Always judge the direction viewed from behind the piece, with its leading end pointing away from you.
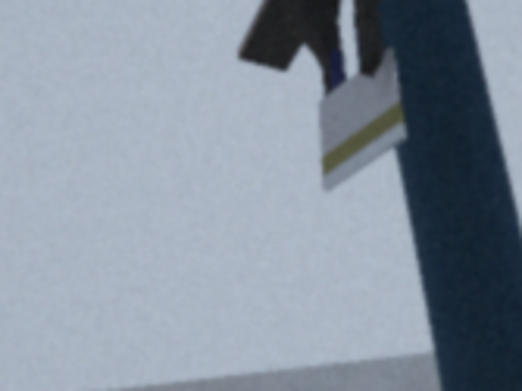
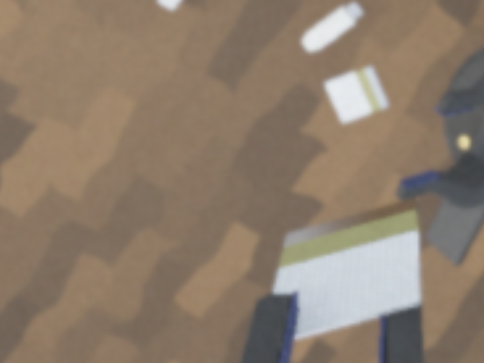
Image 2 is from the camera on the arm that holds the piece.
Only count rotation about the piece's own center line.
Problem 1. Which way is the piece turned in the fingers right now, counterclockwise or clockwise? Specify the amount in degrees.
Counterclockwise, 18°
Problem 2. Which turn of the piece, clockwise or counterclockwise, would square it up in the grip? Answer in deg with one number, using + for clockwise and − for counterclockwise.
18
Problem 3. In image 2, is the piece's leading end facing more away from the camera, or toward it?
Away
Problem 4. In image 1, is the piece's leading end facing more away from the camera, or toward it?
Toward
